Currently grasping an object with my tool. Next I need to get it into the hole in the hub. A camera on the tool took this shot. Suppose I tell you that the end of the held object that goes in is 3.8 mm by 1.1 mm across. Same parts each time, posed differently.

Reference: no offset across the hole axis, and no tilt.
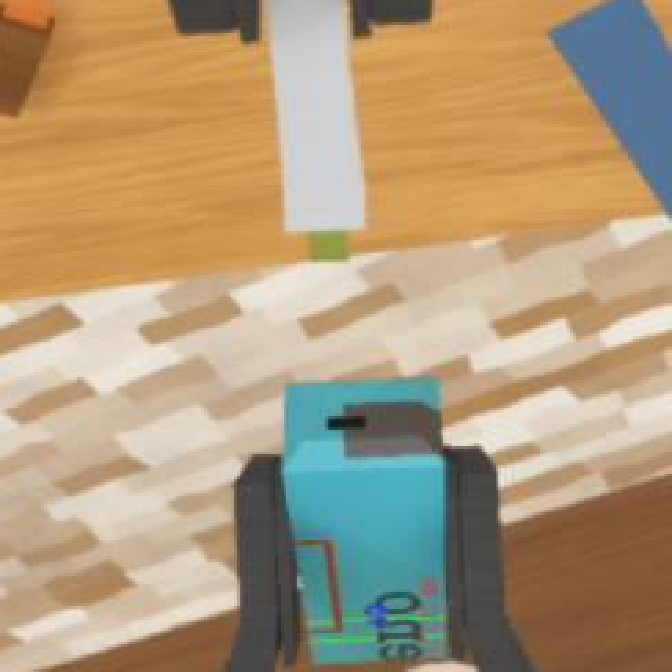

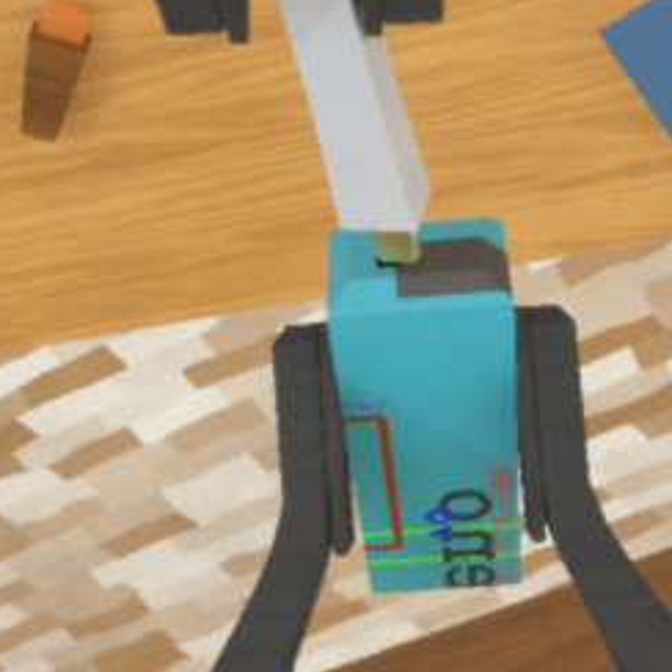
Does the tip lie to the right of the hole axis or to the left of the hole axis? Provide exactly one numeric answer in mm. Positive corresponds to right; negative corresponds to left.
0

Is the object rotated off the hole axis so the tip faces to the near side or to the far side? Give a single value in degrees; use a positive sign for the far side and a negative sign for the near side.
3

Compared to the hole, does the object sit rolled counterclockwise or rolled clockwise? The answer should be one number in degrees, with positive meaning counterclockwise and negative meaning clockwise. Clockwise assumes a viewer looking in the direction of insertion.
-17

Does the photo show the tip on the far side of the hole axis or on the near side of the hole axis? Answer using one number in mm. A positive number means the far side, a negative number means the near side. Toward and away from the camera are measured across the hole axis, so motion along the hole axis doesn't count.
-2
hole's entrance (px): (398, 260)
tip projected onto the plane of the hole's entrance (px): (401, 270)
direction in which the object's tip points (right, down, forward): [0.21, 0.69, 0.70]

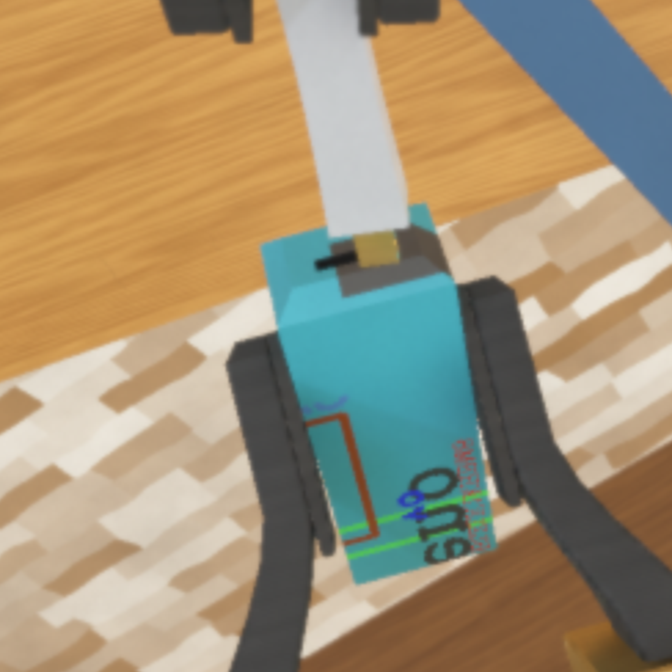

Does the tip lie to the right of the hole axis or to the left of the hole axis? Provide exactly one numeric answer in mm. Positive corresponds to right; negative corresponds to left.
4

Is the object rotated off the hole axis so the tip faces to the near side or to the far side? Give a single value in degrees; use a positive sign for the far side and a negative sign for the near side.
1

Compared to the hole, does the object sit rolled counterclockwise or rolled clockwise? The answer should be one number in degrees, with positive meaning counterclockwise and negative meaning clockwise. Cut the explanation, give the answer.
-10

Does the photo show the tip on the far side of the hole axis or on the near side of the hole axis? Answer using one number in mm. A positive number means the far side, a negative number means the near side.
-4
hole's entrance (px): (336, 260)
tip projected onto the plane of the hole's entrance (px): (383, 277)
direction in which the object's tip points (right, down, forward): [0.16, 0.69, 0.70]
